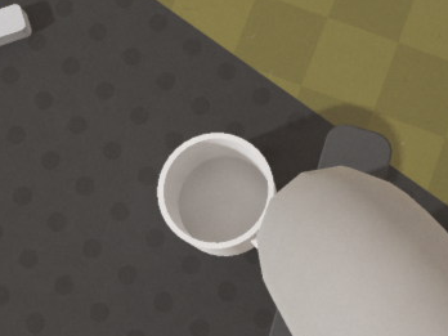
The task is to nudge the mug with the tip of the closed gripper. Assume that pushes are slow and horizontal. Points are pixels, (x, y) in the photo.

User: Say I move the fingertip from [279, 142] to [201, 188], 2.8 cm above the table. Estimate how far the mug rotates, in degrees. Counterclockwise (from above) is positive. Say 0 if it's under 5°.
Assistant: 49
